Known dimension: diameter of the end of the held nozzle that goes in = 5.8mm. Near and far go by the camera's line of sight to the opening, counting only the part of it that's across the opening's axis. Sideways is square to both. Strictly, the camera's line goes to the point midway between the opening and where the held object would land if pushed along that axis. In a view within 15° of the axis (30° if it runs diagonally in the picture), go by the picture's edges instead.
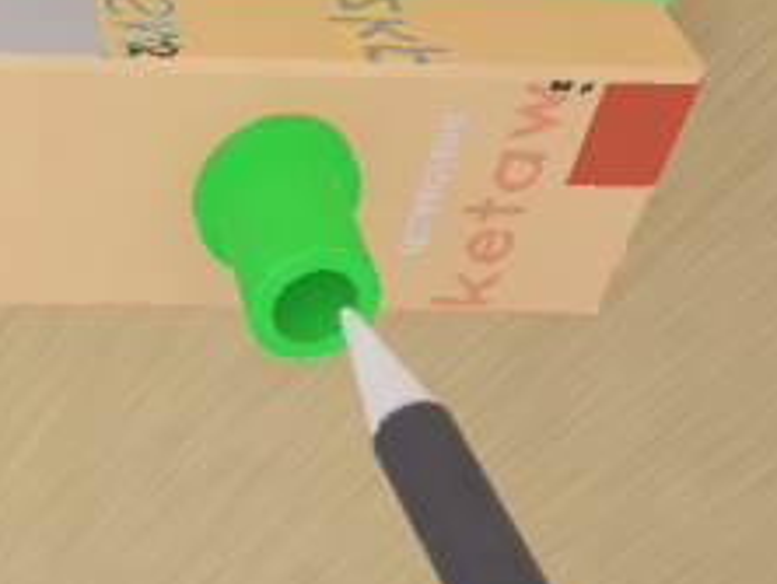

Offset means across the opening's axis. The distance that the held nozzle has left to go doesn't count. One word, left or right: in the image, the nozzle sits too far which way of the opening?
right
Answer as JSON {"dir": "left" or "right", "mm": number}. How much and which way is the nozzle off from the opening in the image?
{"dir": "right", "mm": 2.3}
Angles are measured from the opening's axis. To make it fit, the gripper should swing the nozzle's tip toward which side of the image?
Right
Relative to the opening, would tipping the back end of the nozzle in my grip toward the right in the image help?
No
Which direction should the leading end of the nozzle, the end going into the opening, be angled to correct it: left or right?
right
